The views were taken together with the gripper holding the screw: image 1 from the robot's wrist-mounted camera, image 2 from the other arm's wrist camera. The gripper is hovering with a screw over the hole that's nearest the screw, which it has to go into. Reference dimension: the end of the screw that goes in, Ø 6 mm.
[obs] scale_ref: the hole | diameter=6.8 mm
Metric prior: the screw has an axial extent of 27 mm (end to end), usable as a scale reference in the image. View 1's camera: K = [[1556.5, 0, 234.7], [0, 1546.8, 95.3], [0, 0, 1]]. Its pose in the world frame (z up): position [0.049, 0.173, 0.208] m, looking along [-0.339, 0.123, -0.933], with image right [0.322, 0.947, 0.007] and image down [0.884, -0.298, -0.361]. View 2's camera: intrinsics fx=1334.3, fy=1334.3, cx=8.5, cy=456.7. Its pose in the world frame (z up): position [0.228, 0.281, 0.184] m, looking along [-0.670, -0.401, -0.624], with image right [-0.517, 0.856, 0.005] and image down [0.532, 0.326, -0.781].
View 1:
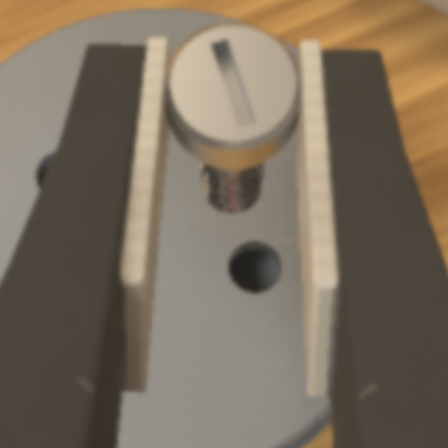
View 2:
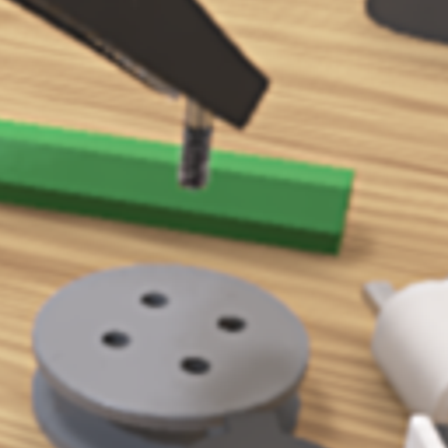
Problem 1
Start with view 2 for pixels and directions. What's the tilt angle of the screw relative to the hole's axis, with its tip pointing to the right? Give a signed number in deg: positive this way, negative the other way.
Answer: 0
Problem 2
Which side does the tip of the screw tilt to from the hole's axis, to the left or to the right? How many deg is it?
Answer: 0°
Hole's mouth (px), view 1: (254,267)
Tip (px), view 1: (232,186)
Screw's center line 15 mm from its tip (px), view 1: (232,134)
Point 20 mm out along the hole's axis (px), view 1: (258,221)
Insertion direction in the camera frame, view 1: [-0.01, 0.36, 0.93]
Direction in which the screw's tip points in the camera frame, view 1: [0.00, 0.37, 0.93]
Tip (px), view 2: (192,183)
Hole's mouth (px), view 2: (195,365)
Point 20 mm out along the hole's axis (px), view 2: (204,285)
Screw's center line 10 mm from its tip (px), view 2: (197,136)
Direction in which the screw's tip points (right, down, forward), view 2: [-0.01, 0.78, 0.62]
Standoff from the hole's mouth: 43.1 mm
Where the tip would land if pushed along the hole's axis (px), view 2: (174,364)
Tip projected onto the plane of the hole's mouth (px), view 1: (230,292)
